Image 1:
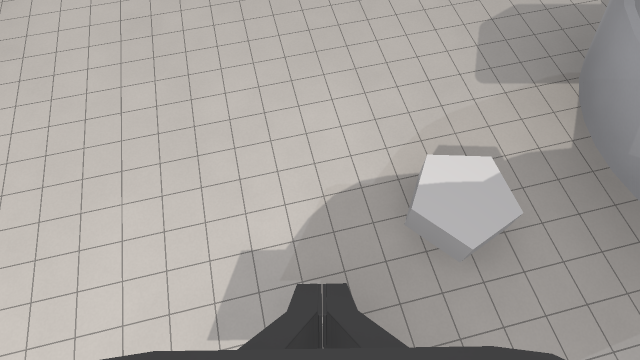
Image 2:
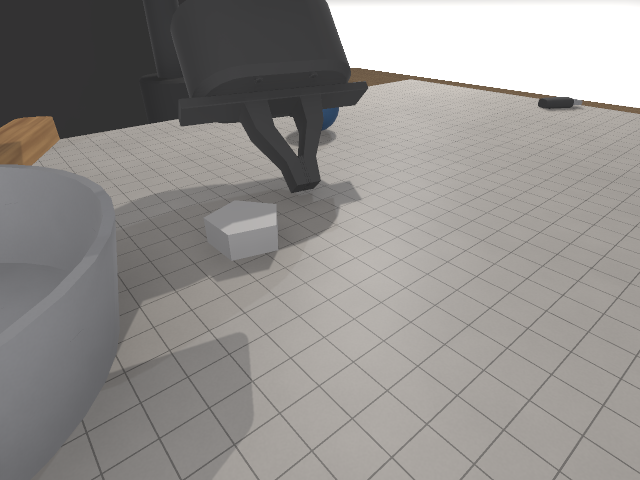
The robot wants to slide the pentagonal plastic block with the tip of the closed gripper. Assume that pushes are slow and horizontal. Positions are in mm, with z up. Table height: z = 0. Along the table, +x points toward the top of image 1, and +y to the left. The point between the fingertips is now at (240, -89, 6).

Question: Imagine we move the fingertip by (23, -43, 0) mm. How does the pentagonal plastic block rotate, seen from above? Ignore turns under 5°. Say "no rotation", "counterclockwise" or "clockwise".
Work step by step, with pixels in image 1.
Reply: The push goes from (322, 303) to (446, 234).
In image 1, it goes mostly right.
The center of mass is at (458, 203).
The push's line passes below the center of mass.
Pushing right, below the center of mass, turns it counterclockwise.
Answer: counterclockwise

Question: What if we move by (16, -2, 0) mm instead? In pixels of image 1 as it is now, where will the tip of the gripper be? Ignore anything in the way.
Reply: (328, 255)

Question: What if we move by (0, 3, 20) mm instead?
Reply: (309, 287)
